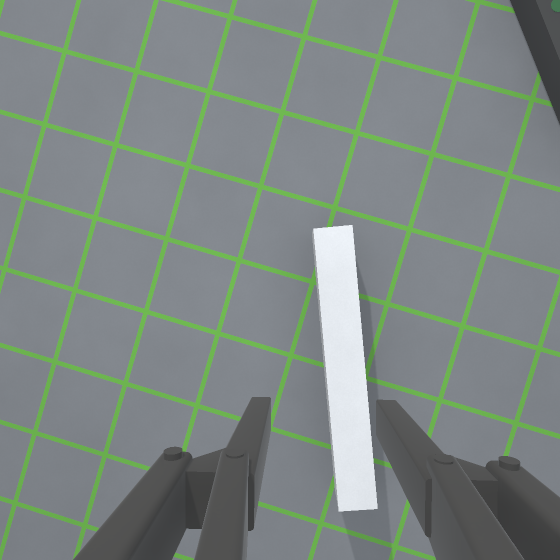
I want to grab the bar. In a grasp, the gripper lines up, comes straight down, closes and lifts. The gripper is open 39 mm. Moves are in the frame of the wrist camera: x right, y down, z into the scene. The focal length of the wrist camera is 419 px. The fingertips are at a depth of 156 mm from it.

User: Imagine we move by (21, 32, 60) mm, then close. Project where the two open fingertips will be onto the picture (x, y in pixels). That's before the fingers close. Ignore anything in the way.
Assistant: (314, 439) and (390, 441)

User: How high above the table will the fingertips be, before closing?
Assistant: 17 mm

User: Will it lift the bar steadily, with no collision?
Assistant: Yes.

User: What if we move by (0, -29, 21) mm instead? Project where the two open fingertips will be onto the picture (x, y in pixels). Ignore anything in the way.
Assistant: (271, 330) and (364, 331)

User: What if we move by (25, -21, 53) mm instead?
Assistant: (322, 338) and (401, 339)

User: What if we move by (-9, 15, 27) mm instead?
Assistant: (251, 429) and (340, 432)

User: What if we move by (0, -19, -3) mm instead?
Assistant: (270, 364) and (378, 366)
